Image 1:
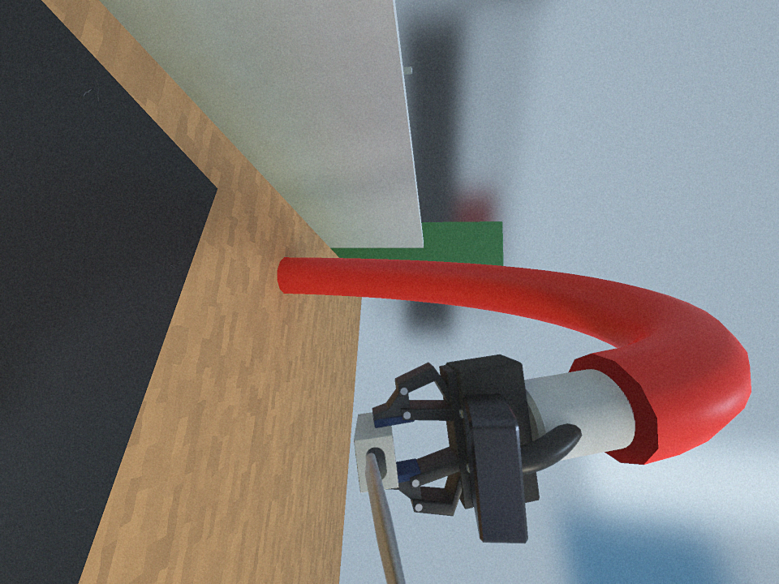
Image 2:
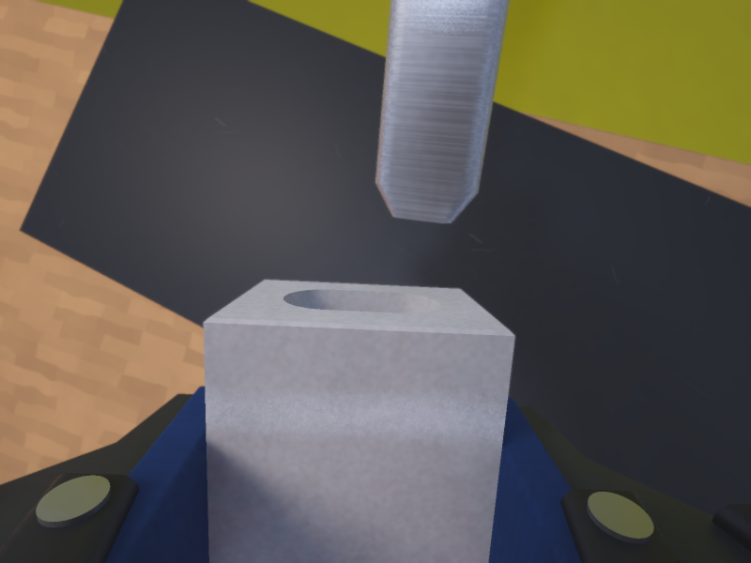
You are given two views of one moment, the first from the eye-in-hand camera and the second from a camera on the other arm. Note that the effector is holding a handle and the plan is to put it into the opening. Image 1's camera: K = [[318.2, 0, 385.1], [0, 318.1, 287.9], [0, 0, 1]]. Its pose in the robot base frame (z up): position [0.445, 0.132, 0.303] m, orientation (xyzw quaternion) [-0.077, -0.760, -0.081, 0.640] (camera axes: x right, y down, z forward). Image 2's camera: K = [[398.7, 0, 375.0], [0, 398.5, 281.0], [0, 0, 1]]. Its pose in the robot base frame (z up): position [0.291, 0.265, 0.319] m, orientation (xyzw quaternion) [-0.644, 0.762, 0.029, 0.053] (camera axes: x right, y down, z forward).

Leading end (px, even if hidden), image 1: [369, 462]
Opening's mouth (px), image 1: [376, 464]
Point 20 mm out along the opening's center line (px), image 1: [376, 484]
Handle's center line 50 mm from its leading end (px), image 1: [382, 522]
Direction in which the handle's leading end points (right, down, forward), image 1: [-0.16, 0.06, 0.99]
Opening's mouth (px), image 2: [362, 300]
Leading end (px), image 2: [421, 219]
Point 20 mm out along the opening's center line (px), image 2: [370, 134]
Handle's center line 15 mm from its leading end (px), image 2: [437, 92]
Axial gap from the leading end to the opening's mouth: 10.4 mm
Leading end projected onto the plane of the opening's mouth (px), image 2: [416, 297]
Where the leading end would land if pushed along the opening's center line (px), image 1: [369, 452]
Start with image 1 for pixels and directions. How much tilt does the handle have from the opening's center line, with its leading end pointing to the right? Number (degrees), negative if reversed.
-7
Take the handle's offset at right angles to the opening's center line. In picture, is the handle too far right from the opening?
No
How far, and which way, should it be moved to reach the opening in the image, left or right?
3.8 mm right
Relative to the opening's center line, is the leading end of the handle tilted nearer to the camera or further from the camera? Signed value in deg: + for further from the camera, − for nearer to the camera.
3
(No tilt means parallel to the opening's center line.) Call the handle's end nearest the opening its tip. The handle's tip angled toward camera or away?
away
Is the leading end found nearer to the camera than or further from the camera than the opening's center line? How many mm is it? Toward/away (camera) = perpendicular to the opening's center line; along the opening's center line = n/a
Nearer, 6.6 mm
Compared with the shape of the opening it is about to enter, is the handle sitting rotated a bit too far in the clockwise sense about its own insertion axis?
Yes
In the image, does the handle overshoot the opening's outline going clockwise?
Yes.
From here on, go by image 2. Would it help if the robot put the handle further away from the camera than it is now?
No
